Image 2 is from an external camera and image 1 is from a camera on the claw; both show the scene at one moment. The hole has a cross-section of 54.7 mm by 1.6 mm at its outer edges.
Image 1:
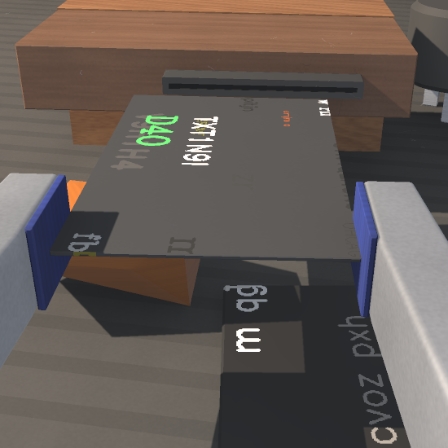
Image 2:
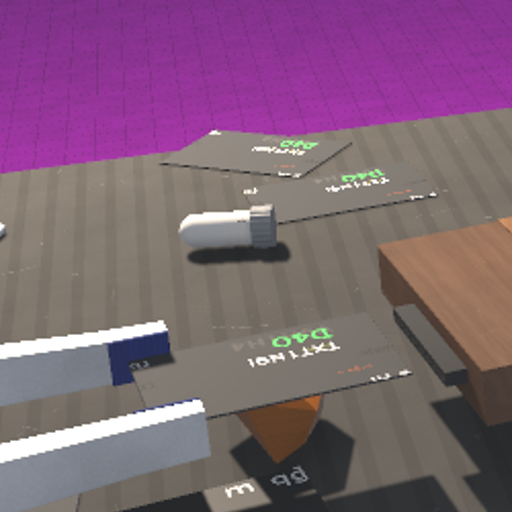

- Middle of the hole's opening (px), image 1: (263, 88)
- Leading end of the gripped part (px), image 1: (230, 98)
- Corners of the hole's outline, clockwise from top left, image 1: (171, 83), (355, 87), (354, 93), (171, 88)
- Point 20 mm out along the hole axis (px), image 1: (262, 111)
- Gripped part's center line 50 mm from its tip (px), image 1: (218, 171)
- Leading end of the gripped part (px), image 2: (389, 342)
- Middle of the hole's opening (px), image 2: (418, 345)
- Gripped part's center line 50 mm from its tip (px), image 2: (246, 372)
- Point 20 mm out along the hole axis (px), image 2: (362, 357)
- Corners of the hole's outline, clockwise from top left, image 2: (395, 314), (443, 375), (443, 379), (395, 318)
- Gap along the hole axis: 8 mm
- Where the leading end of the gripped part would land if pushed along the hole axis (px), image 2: (410, 337)
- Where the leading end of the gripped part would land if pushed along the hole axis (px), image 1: (231, 89)
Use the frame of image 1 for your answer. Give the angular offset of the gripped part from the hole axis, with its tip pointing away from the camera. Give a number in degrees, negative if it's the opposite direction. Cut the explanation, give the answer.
0
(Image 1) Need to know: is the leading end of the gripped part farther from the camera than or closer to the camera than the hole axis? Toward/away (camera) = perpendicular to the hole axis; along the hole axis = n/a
Farther
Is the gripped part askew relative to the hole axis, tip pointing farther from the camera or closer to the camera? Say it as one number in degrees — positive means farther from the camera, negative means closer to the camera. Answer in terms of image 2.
0
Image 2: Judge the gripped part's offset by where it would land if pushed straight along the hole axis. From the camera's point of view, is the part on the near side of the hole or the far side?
The far side.
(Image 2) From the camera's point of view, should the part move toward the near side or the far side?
Toward the near side.
